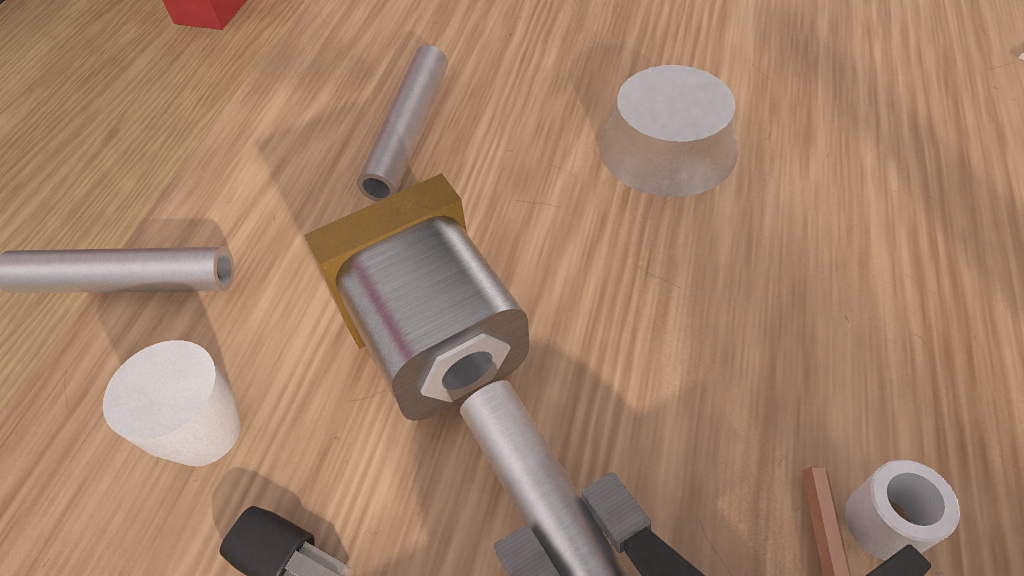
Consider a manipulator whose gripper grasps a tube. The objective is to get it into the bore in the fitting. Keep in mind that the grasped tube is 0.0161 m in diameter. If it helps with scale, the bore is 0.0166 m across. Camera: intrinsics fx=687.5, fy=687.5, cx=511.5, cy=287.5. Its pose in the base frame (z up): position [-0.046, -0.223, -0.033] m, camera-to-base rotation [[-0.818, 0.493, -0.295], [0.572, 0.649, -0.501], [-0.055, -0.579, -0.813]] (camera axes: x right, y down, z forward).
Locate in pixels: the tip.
(485, 397)
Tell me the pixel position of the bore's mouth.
(467, 370)
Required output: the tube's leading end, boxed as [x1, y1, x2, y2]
[459, 380, 509, 414]
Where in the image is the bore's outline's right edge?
(491, 355)
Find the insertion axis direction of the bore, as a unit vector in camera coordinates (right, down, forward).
[-0.51, -0.69, 0.52]
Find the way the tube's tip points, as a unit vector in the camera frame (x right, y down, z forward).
[-0.51, -0.75, 0.43]
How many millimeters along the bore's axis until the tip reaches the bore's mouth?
10.2 mm
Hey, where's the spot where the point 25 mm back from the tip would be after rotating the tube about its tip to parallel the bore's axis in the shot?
(531, 471)
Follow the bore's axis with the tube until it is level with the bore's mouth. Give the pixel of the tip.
(467, 370)
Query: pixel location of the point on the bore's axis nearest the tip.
(484, 398)
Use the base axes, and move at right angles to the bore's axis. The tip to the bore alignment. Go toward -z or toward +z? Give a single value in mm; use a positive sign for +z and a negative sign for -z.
-0.1
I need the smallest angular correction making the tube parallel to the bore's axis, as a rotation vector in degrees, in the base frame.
[6, 0, 0]
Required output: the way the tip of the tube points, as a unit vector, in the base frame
[-0.08, -0.99, 0.11]
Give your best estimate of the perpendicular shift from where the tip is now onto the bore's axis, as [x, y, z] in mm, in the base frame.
[0.1, 0.0, -0.1]
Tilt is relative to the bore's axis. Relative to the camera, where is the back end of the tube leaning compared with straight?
Away from the camera
